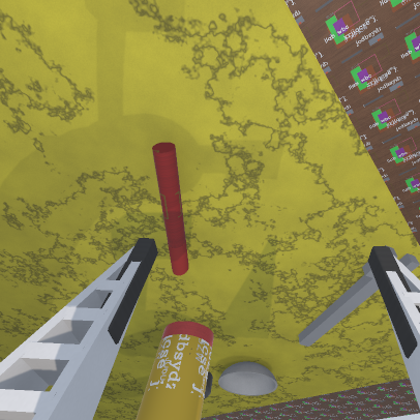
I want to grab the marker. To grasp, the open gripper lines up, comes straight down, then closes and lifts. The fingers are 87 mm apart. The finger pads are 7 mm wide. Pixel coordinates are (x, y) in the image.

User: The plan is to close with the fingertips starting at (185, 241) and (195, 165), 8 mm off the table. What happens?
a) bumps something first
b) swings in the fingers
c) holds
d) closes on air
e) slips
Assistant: a
